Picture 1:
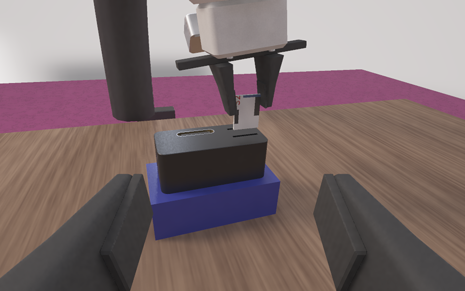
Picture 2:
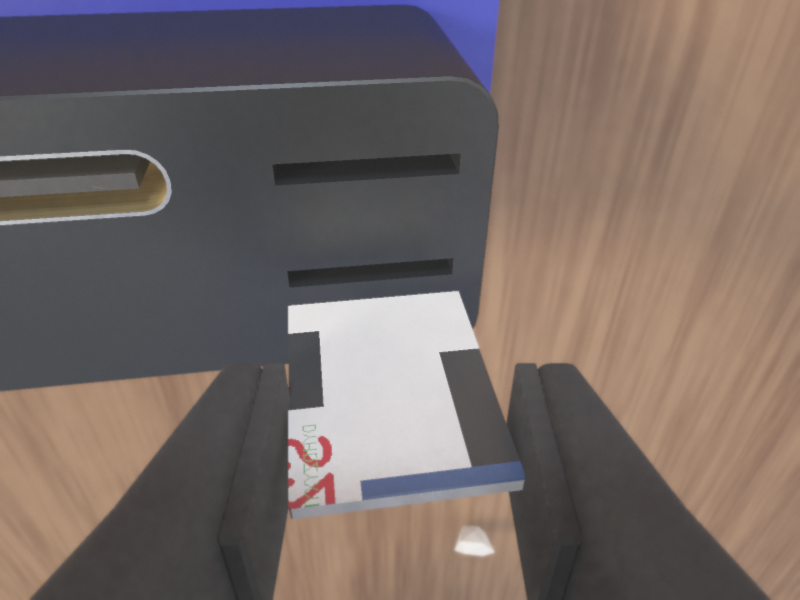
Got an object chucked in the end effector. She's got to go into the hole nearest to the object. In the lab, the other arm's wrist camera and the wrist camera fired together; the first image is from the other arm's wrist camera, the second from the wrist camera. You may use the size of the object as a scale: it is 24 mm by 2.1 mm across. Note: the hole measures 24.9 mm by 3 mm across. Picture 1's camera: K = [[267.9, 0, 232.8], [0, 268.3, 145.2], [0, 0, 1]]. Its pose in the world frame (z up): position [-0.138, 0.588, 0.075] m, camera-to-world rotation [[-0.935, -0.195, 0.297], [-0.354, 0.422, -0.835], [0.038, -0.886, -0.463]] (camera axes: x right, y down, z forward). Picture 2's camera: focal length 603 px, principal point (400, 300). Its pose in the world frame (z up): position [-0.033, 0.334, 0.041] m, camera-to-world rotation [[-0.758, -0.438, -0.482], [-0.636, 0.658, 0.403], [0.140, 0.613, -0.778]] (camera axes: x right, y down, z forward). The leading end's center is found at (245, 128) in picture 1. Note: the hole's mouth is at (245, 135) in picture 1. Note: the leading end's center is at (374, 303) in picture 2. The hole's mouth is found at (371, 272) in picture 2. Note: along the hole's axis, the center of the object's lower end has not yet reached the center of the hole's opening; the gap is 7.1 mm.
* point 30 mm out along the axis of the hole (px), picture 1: (247, 104)
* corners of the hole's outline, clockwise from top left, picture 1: (232, 136), (256, 133), (258, 134), (233, 137)
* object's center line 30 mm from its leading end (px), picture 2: (407, 482)
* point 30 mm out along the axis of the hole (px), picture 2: (399, 427)
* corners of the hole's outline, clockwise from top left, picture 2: (287, 271), (453, 258), (452, 274), (289, 287)
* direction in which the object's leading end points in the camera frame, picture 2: [-0.14, -0.61, 0.78]
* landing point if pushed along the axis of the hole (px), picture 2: (369, 274)
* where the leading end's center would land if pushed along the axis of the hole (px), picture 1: (245, 135)
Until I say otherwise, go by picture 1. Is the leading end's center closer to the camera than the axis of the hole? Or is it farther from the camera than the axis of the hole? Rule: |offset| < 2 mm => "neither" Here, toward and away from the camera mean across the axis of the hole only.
neither
